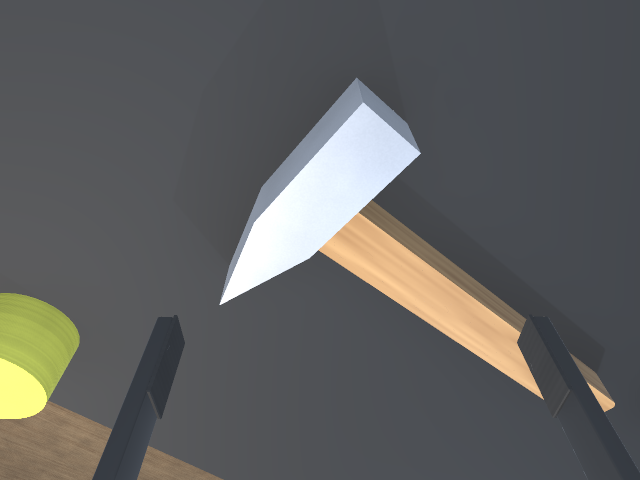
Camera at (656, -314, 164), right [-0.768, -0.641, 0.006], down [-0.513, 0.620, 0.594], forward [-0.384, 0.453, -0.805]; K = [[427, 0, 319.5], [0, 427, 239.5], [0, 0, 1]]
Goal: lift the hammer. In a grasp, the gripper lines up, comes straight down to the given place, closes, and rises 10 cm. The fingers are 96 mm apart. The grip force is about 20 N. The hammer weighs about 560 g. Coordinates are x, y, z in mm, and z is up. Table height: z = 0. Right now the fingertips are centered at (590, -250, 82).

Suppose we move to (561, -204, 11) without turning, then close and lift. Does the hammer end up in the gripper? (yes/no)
no

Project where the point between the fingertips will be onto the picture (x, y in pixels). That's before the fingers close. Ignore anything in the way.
(323, 293)

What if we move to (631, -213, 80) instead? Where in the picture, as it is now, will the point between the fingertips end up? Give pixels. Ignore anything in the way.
(160, 328)

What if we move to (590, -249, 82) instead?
(350, 330)

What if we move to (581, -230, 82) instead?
(328, 374)

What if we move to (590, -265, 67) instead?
(383, 265)

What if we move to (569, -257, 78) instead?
(419, 337)

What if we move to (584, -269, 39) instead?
(394, 214)

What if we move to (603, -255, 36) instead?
(325, 205)
